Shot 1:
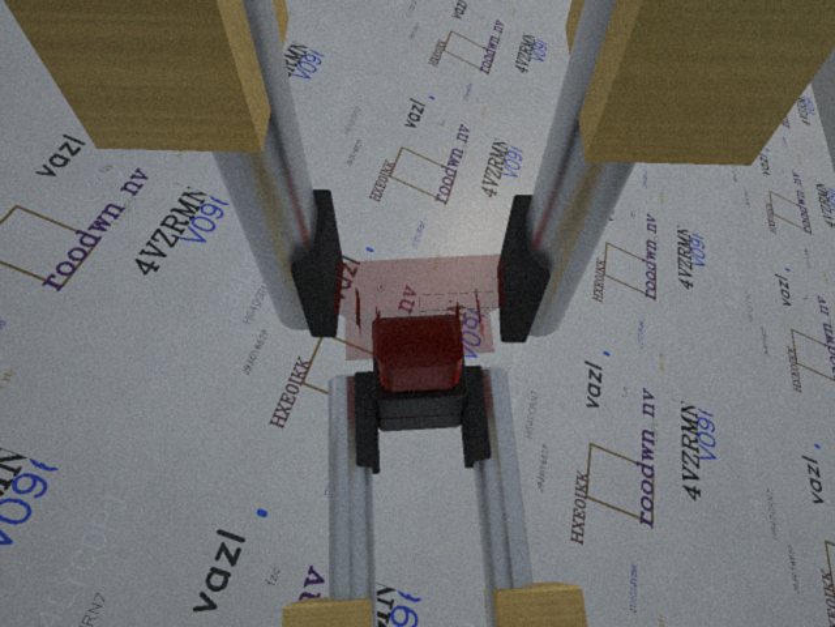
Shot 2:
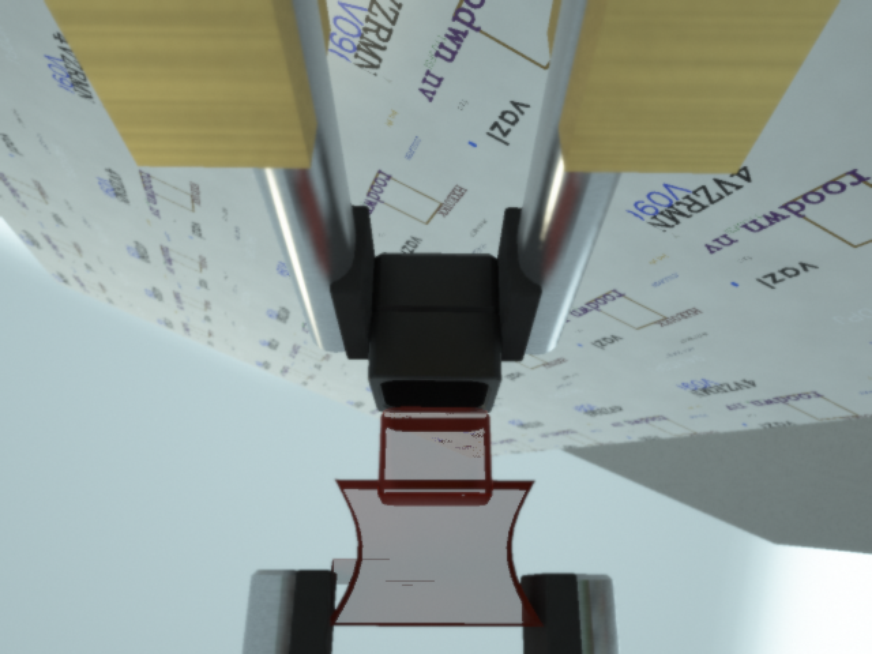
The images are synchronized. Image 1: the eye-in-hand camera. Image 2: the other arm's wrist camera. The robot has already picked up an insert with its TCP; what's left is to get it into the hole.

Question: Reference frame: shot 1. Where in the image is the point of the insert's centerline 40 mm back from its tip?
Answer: [419, 283]
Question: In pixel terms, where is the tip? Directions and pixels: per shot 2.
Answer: [435, 420]
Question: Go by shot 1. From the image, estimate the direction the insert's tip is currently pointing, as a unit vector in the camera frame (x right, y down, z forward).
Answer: [0.00, 0.48, 0.87]
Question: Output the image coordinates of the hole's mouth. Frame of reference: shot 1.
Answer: [418, 355]
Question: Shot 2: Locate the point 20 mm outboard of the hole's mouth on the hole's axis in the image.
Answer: [433, 487]
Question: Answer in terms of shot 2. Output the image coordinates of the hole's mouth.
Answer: [434, 397]
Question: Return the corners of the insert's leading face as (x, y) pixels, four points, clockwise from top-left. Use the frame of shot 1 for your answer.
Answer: [380, 324], [451, 320], [458, 387], [383, 391]
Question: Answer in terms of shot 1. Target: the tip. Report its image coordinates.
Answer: [418, 355]
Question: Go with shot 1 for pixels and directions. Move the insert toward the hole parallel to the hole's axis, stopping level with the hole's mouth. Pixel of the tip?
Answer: [418, 363]
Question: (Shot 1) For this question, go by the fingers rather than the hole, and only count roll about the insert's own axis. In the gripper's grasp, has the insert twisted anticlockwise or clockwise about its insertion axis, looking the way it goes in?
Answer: Anticlockwise
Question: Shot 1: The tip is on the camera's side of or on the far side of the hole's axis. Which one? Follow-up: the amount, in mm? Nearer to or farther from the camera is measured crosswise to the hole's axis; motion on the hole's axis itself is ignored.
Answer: camera's side, 2.6 mm
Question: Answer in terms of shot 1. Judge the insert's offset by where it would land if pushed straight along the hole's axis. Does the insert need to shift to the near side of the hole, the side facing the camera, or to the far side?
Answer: far
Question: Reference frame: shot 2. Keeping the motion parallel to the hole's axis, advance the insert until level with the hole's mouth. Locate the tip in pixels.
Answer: [435, 394]
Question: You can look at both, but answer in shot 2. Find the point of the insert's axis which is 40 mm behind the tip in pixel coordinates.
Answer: [434, 622]
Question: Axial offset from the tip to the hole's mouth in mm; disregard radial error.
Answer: 6.0 mm
